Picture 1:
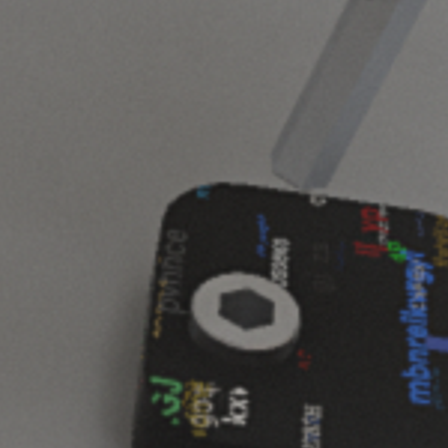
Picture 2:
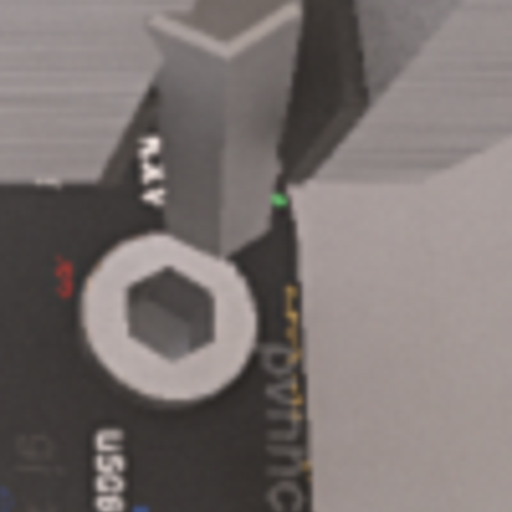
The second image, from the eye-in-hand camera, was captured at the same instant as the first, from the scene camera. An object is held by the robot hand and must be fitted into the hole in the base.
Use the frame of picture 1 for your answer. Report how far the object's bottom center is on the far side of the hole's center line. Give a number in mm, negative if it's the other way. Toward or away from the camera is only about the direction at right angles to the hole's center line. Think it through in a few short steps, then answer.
Picture 1: bottom at (296, 173), hole at (246, 308)
Picture 2: bottom at (214, 206), hole at (170, 313)
Let g be the gap along the axis, d the offset away from picture 1's camera, and s the offset to the right in picture 1
s ≈ 2.2 mm
In picture 1 it looks 19.0 mm out along the axis: 0.73 g + 0.68 d = 19.0
In picture 2 it looks 8.7 mm out along the axis: 0.35 g - 0.82 d - 0.46 s = 8.7
Solving: g = 26.5 mm, d = -0.5 mm
Answer: -0.5

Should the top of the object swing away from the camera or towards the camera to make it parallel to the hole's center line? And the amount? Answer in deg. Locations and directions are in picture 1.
10 deg towards

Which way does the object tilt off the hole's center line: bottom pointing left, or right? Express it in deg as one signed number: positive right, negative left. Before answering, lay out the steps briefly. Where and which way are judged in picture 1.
Bottom at (296, 173)
20 mm back along its center line: (361, 48)
If it were straight, that would be at (326, 52)
The difference has a component of 33.4 px right
At about 8.18 px/mm, that's 33.4 / 8.18 = 4.1 mm
Its top leans asin(4.1 / 20) = 12° that way, so its bottom points left
Answer: -12

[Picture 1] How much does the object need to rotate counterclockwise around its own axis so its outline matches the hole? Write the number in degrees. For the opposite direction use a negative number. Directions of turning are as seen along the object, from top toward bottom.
-4
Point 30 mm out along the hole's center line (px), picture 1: (285, 147)
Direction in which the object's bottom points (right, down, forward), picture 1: [-0.27, 0.77, 0.58]
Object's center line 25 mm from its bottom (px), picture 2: (216, 132)
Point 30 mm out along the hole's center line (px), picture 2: (253, 204)
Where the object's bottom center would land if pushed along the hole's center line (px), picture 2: (146, 302)
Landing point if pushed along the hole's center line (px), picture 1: (261, 315)
